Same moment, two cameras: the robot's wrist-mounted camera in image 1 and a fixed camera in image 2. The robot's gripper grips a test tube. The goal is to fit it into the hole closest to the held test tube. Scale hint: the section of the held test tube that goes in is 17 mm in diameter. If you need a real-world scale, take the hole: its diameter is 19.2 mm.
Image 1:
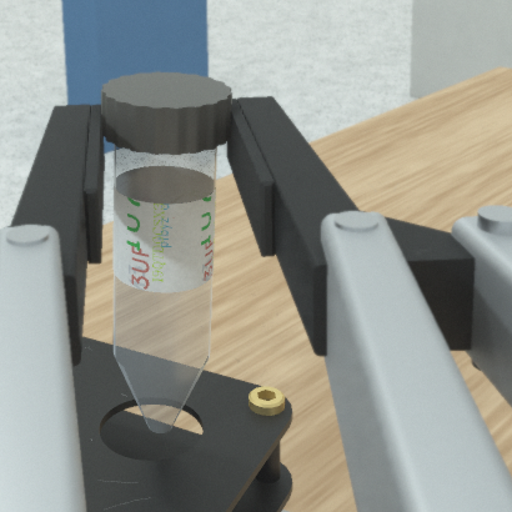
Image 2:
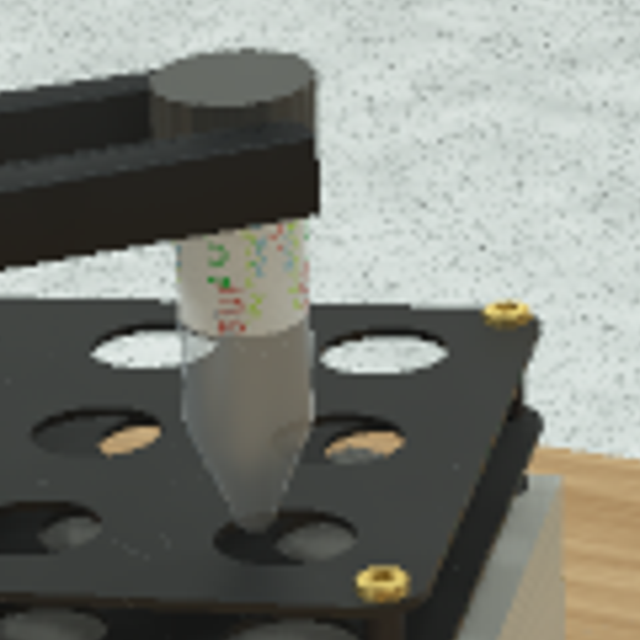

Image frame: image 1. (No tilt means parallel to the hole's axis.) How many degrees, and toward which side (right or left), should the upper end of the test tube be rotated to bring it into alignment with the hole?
3° to the left
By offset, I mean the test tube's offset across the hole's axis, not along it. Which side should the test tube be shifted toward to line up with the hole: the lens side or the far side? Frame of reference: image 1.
the far side
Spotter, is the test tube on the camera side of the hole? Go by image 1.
Yes
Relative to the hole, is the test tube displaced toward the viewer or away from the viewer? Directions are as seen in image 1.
Toward the viewer
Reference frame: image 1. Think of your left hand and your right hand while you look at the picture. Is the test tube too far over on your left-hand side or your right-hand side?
It's too far over on the right-hand side.
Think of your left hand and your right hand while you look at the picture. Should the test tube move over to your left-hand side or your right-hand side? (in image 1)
It should move over to the left-hand side.
